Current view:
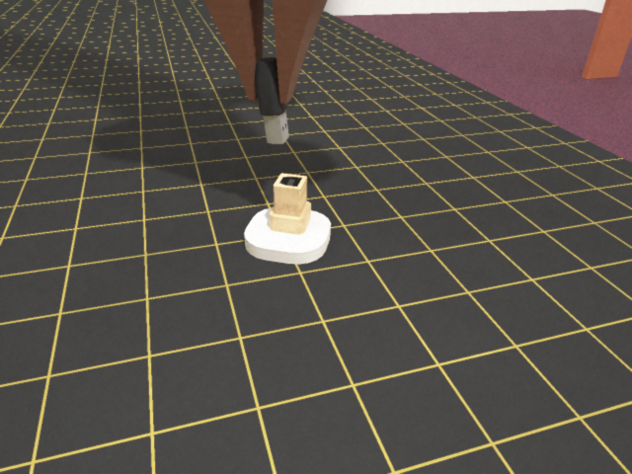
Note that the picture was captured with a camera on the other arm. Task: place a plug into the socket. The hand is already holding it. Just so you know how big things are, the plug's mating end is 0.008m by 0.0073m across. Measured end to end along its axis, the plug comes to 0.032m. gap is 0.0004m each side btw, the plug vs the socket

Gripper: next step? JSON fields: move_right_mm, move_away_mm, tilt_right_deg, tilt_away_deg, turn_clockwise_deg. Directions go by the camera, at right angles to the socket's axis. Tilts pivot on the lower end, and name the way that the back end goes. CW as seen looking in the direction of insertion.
{"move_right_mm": 5.0, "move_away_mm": -10.1, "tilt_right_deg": 7, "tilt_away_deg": -2, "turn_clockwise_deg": -2}
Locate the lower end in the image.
[277, 140]
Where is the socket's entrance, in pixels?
[290, 181]
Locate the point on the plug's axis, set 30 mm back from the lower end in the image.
[267, 65]
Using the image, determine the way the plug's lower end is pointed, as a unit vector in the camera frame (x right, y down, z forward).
[0.09, 0.85, 0.51]
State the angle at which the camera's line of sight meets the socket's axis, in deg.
64 degrees
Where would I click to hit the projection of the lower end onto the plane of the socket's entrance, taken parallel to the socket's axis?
[278, 170]
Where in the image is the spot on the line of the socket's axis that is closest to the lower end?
[290, 150]
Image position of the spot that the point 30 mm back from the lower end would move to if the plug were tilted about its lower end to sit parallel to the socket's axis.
[276, 65]
